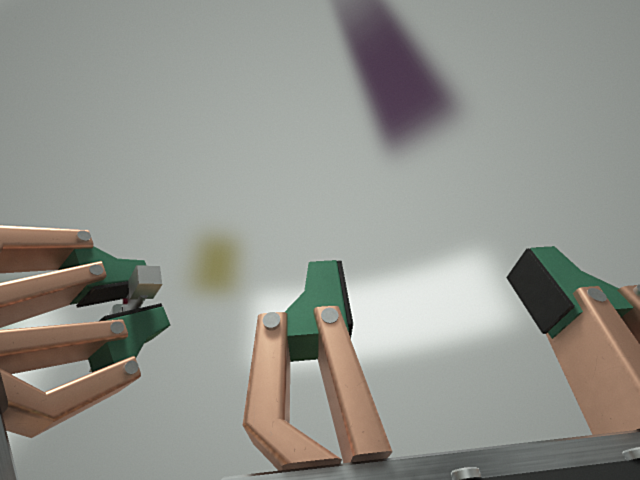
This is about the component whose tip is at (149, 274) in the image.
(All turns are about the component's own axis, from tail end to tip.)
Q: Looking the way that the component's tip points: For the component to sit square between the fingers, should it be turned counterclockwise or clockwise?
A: clockwise
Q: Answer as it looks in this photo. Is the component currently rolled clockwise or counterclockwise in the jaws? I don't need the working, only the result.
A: clockwise
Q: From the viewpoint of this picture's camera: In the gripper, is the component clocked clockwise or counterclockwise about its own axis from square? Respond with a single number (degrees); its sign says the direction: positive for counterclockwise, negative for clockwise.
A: -16
